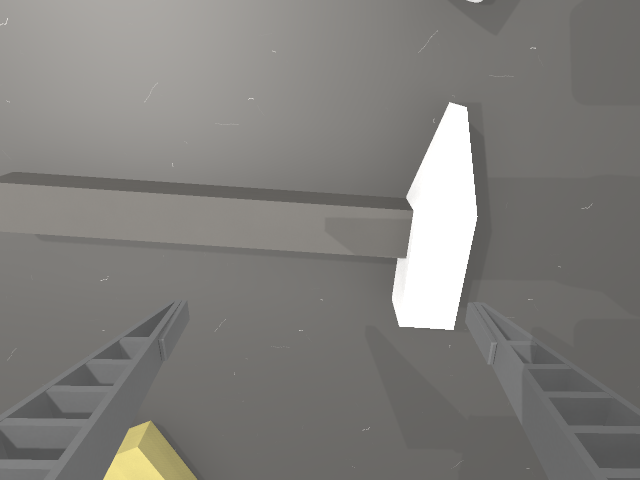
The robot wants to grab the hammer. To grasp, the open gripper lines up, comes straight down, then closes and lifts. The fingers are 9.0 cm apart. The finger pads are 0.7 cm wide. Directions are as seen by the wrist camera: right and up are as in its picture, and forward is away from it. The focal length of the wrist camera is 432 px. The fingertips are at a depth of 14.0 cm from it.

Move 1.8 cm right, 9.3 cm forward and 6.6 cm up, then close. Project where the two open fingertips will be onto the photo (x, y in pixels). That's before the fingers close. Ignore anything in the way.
(273, 160) and (440, 160)

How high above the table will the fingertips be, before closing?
1.5 cm

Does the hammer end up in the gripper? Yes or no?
No

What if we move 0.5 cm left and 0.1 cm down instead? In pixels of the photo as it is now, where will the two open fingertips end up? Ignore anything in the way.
(172, 312) and (449, 315)

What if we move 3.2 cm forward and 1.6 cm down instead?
(212, 335) and (439, 337)

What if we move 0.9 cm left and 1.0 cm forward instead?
(170, 305) and (429, 307)

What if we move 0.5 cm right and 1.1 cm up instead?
(202, 275) and (480, 277)

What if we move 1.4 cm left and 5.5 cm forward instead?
(194, 290) and (392, 291)

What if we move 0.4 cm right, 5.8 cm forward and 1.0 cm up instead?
(236, 267) and (432, 268)
